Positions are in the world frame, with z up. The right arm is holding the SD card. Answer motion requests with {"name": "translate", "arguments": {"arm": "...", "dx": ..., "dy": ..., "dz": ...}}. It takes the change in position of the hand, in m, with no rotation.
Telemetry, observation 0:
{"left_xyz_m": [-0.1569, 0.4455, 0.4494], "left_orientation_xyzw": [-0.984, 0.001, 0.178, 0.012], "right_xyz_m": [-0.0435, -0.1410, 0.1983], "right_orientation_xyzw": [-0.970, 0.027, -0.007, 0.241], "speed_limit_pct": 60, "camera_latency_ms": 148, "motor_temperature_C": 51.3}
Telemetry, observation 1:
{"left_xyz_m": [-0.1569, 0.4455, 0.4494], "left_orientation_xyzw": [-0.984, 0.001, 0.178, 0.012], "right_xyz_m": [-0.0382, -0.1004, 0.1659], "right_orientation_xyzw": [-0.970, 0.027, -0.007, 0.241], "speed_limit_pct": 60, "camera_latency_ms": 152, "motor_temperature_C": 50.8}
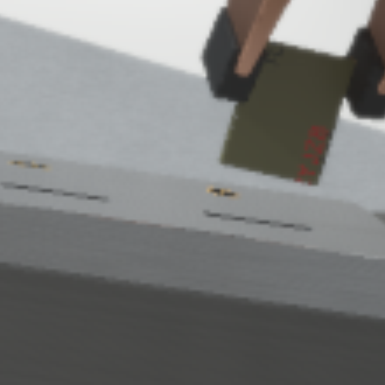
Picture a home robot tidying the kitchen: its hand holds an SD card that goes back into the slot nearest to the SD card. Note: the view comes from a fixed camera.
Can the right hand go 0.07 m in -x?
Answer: {"name": "translate", "arguments": {"arm": "right", "dx": -0.0700, "dy": 0.0000, "dz": 0.0000}}
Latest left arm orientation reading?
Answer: [-0.984, 0.001, 0.178, 0.012]
